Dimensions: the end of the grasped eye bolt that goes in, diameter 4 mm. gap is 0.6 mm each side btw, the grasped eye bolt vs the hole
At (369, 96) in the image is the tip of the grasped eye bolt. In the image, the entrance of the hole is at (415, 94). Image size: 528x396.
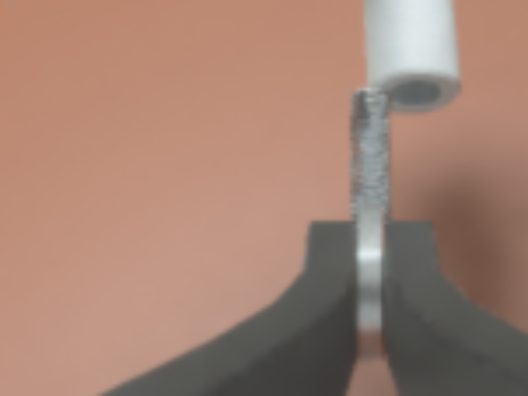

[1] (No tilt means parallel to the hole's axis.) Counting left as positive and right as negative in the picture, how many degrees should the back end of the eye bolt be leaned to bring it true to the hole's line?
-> -3°
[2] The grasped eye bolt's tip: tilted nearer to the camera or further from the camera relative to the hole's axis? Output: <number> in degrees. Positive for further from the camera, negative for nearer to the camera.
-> -1
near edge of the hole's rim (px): (414, 81)
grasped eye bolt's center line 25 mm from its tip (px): (371, 334)
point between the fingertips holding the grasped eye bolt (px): (371, 257)
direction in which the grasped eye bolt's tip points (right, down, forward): [-0.03, -0.91, 0.40]
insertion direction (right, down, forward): [-0.07, -0.91, 0.41]
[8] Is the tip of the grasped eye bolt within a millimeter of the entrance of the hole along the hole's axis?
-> yes
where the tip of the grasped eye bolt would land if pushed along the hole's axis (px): (369, 93)
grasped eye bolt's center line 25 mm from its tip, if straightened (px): (384, 332)
